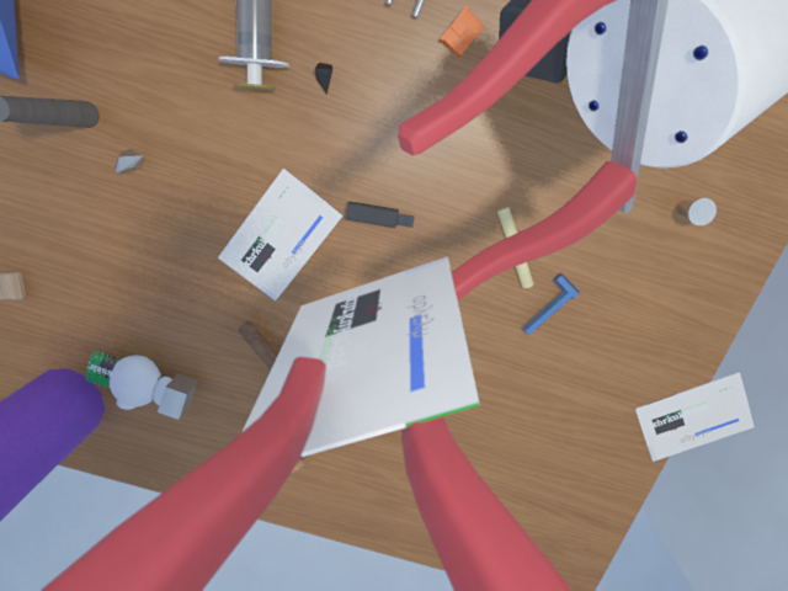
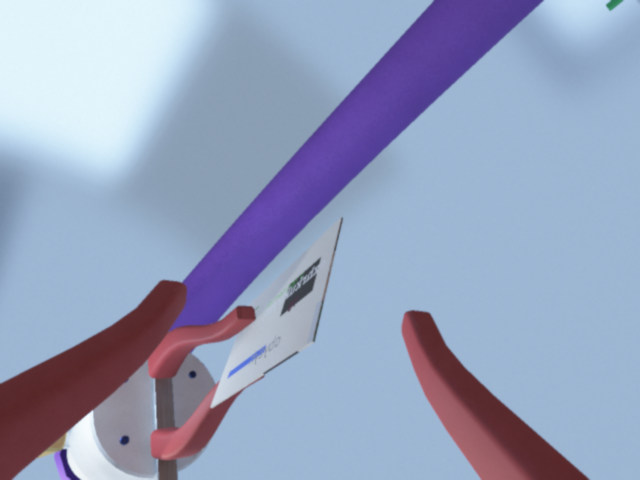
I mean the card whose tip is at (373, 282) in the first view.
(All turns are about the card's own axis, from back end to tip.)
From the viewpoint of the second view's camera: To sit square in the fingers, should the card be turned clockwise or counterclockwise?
Counterclockwise

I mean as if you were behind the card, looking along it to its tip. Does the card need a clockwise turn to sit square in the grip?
Yes

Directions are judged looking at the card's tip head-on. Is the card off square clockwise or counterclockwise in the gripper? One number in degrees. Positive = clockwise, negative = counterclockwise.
28

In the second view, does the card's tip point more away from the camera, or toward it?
Toward
